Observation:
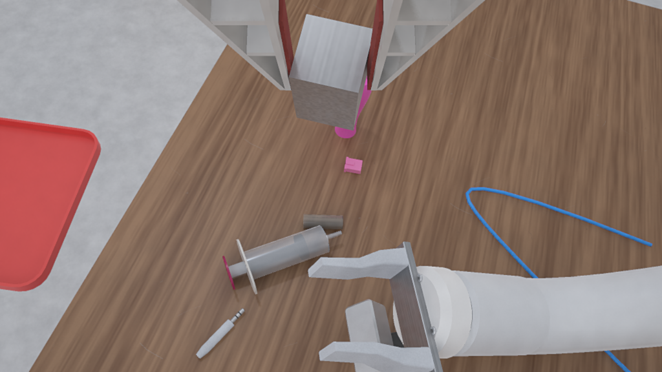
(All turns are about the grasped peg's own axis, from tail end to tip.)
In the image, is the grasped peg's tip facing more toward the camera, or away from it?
Away
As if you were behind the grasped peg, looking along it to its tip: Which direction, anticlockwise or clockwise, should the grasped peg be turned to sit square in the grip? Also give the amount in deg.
14° anticlockwise
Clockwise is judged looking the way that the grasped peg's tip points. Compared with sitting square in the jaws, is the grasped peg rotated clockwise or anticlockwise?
Clockwise
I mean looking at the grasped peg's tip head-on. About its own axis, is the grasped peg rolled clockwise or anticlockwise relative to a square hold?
Anticlockwise
